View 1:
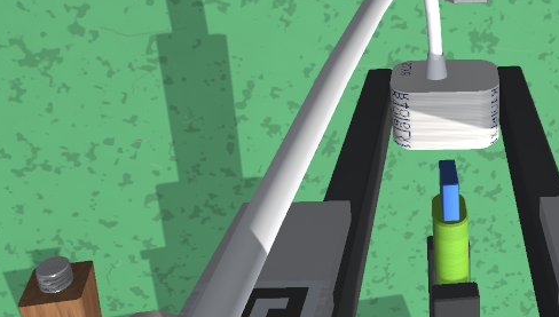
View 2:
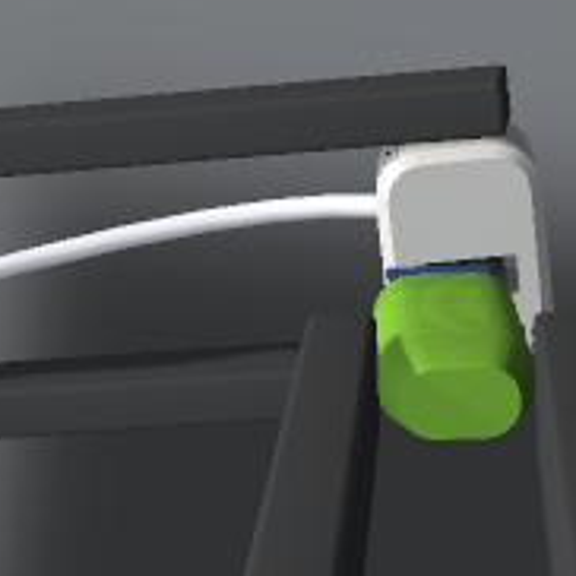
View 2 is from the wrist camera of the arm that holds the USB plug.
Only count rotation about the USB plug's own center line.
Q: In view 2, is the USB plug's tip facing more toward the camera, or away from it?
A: Away
